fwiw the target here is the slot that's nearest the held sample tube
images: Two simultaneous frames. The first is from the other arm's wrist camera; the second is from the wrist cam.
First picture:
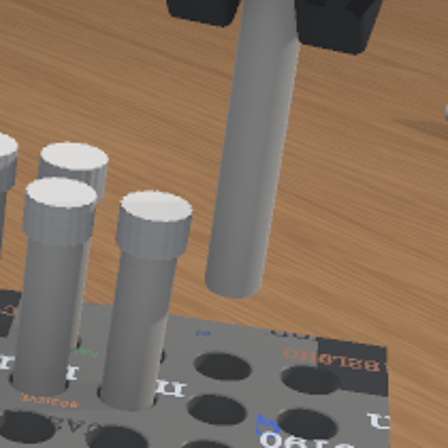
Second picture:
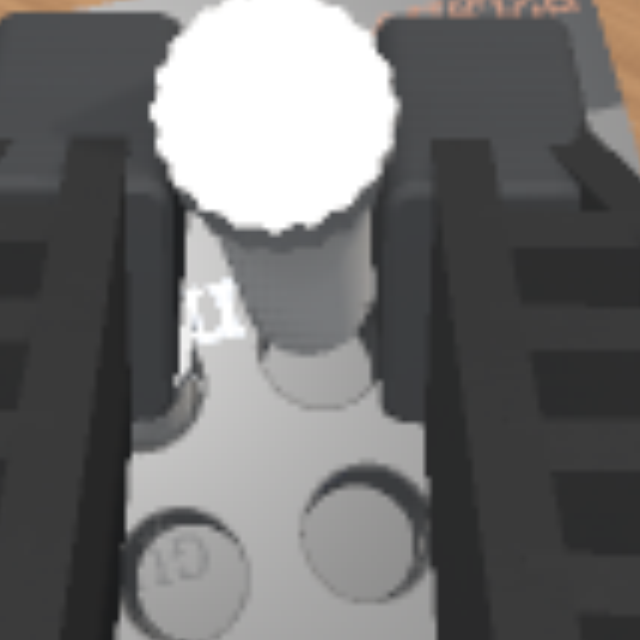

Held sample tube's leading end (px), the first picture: (232, 286)
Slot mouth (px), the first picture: (216, 408)
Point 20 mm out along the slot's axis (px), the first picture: (235, 310)
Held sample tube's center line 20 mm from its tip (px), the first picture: (248, 177)
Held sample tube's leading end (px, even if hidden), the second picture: (306, 292)
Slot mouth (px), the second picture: (322, 342)
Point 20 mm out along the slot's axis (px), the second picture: (327, 312)
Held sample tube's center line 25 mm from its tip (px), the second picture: (297, 241)
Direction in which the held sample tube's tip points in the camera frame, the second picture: [0.09, 0.27, 0.96]
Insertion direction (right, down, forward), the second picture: [0.05, 0.27, 0.96]
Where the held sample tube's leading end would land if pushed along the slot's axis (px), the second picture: (303, 329)
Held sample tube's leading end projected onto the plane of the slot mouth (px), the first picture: (209, 403)
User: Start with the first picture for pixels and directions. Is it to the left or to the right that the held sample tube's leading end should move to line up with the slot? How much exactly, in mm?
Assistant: 1 mm right
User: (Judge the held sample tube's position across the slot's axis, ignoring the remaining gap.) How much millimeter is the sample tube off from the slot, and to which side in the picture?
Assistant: 1 mm to the left
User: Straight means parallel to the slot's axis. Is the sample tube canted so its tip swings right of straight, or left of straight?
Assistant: Right
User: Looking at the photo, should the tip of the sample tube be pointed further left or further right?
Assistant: It should be pointed further left.
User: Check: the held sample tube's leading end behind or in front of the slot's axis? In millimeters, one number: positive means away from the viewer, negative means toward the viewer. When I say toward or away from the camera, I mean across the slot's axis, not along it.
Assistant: 1
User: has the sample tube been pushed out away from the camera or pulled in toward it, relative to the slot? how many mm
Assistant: pushed out away from the camera, 1 mm
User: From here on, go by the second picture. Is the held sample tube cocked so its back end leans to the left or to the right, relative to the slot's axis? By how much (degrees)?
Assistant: 2 degrees left
